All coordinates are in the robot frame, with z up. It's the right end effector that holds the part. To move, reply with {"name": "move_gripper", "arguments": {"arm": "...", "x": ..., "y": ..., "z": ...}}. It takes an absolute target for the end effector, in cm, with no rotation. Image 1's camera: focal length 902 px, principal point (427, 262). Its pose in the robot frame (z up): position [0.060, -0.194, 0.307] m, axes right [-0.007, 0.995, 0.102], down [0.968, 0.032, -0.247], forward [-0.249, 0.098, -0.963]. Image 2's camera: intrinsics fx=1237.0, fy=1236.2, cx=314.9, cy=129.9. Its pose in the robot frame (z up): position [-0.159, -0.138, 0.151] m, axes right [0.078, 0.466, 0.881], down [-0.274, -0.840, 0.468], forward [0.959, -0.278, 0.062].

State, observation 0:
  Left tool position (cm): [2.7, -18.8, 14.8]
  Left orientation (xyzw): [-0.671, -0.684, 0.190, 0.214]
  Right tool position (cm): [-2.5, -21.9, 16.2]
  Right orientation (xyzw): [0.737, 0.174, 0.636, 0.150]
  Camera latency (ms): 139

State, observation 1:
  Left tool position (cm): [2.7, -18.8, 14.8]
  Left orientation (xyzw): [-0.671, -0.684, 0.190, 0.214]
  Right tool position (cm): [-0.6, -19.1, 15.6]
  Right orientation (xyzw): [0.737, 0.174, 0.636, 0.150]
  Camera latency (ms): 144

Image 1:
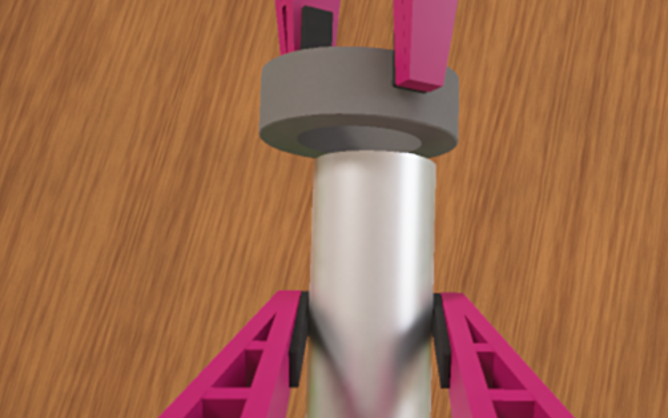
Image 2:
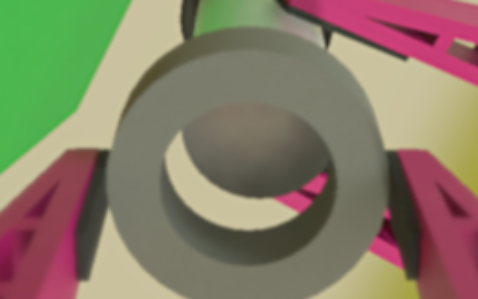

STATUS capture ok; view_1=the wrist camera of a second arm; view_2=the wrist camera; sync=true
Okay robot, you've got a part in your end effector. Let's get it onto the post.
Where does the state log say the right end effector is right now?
[-0.6, -19.1, 15.6]
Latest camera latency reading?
144 ms
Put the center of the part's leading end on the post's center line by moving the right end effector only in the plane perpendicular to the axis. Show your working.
Now at [-0.6, -19.1, 15.6]
Move by [0.0, 0.3, 0.0]
x: -0.6 + 0.0 = -0.6
y: -19.1 + 0.3 = -18.8
z: 15.6 + 0.0 = 15.6
=> {"name": "move_gripper", "arguments": {"arm": "right", "x": -0.6, "y": -18.8, "z": 15.6}}
